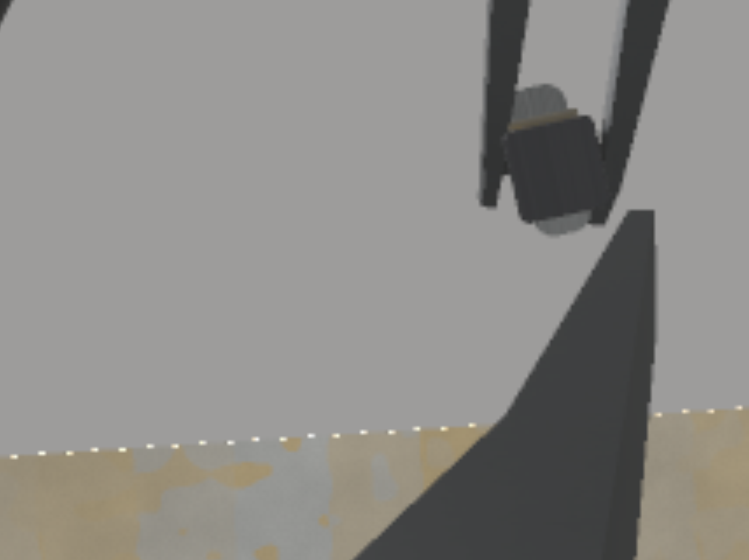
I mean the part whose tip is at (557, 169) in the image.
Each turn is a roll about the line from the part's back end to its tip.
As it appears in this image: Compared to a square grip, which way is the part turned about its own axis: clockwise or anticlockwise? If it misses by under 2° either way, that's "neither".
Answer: anticlockwise

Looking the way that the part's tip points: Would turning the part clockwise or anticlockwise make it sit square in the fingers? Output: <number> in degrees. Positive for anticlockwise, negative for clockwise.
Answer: 22.1

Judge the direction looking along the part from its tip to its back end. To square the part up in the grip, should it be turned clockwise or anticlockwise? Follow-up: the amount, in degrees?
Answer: clockwise, 22.1°
